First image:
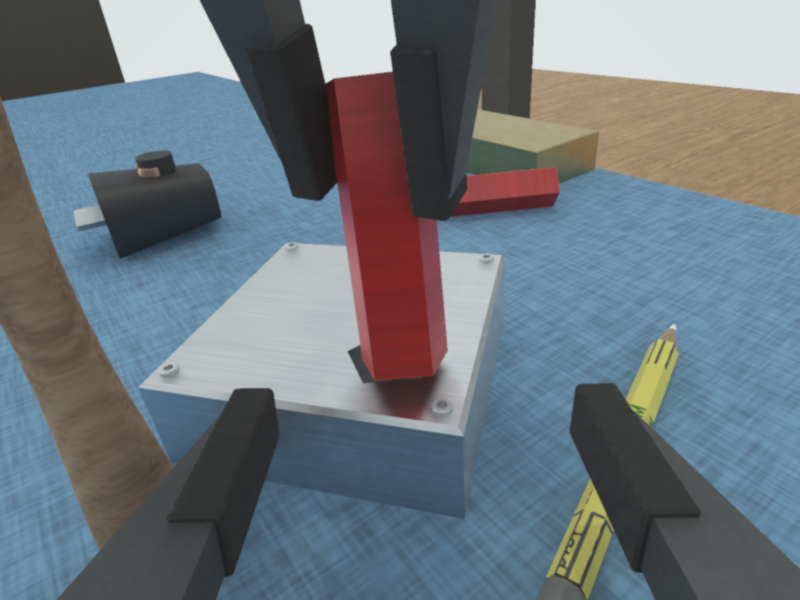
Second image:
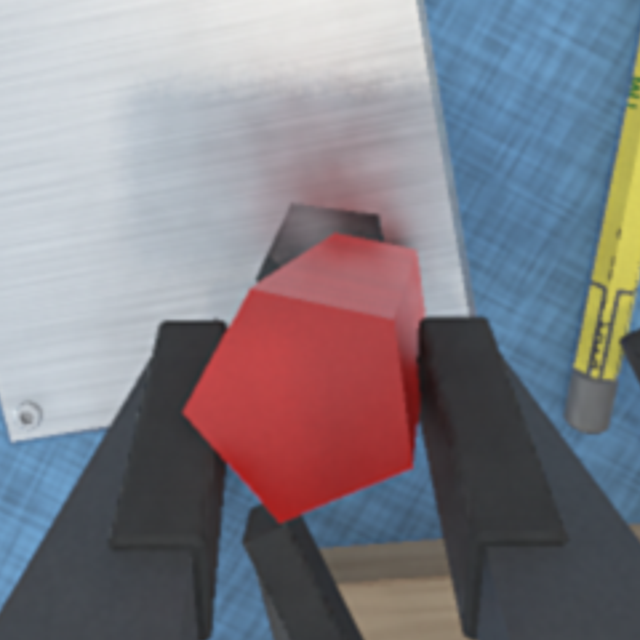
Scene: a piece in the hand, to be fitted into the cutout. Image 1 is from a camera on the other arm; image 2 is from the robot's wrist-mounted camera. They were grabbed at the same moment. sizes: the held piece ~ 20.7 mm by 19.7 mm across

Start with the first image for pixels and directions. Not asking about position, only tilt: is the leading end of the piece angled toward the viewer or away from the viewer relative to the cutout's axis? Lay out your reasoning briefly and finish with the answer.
If it were straight, the piece would be seen about 52° from end-on
It's seen about 65° from end-on
Its rear end leans 65 - 52 = 13° away from the viewer, so its leading end points toward the viewer
Answer: Toward

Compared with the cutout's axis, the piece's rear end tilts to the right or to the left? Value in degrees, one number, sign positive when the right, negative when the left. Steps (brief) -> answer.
Leading end at (404, 360)
50 mm back along its center line: (379, 138)
If it were straight, that would be at (386, 146)
The difference has a component of 6.0 px to the left
At about 5.16 px/mm, that's 6.0 / 5.16 = 1.2 mm
Its rear end leans asin(1.2 / 50) = 1° that way, so its leading end points to the right
Answer: -1

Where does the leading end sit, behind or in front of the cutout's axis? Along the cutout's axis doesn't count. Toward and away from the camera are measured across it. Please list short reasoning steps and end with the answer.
The first image: leading end at (404, 360), cutout at (391, 356)
The second image: leading end at (365, 297), cutout at (327, 266)
Let g be the gap along the axis, d the offset away from the first image's camera, and s the offset to the right in the first image
s ≈ 3.1 mm
In the first image it looks -1.4 mm out along the axis: 0.8 g + 0.6 d - 0.01 s = -1.4
In the second image it looks 4.6 mm out along the axis: 0.29 g - 0.83 d - 0.48 s = 4.6
Solving: g = 3.0 mm, d = -6.3 mm
Answer: In front
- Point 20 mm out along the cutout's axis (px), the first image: (384, 286)
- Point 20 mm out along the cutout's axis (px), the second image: (327, 310)
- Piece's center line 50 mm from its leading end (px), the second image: (320, 372)
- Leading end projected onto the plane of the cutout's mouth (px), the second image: (364, 291)
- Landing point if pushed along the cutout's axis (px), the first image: (405, 371)

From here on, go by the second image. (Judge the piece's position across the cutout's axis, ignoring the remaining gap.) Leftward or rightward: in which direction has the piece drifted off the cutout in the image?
Rightward

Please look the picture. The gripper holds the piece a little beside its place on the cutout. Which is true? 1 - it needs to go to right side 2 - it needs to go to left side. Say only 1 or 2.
2
